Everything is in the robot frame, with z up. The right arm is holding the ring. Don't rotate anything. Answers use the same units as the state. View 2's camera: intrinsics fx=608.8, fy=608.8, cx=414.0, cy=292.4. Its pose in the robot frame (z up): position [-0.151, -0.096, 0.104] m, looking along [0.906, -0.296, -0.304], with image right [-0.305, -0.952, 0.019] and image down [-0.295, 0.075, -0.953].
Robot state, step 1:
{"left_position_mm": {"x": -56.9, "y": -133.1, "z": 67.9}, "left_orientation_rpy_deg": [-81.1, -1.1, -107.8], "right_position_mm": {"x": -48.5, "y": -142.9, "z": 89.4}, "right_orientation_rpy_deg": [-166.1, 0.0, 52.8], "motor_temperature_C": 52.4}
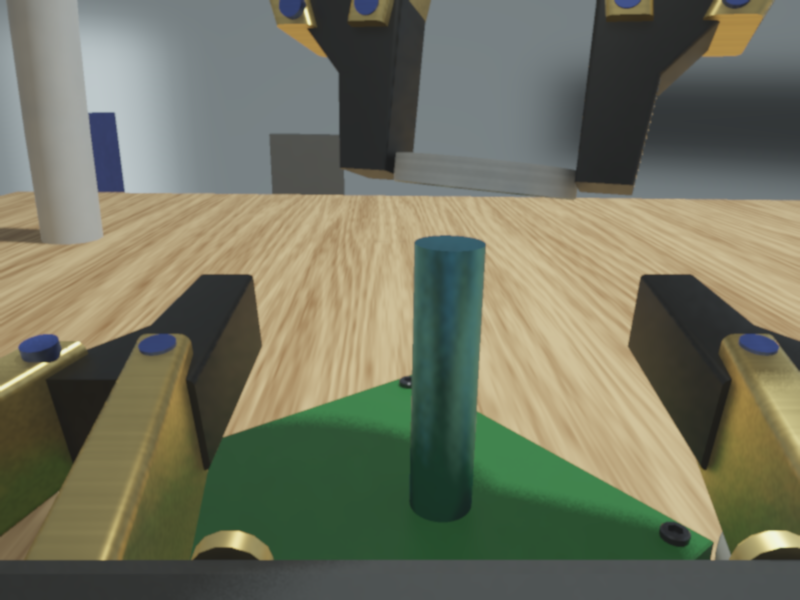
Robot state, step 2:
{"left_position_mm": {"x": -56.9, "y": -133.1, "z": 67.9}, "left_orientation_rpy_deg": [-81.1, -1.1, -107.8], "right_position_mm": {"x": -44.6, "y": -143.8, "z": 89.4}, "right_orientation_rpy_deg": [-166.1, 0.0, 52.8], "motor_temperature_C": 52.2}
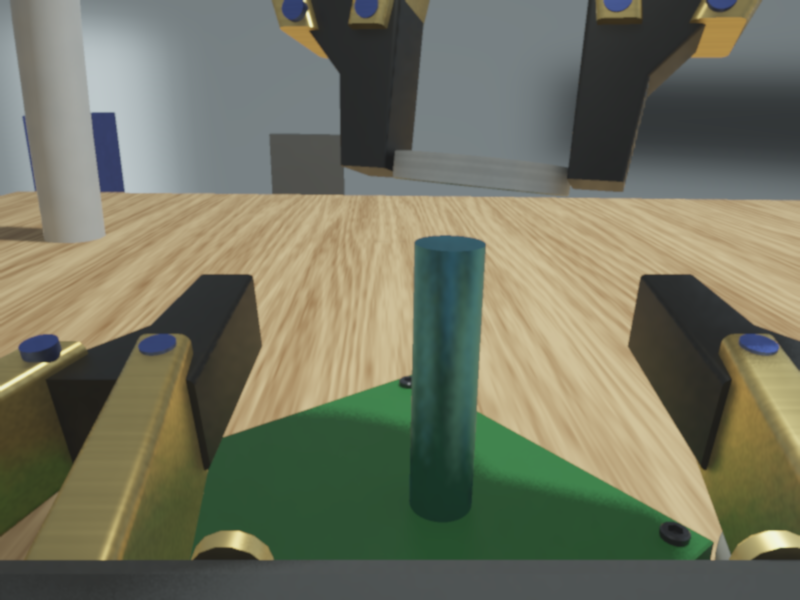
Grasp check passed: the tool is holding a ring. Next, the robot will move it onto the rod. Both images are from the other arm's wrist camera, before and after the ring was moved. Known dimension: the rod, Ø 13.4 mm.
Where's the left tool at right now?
{"x": -56.9, "y": -133.1, "z": 67.9}
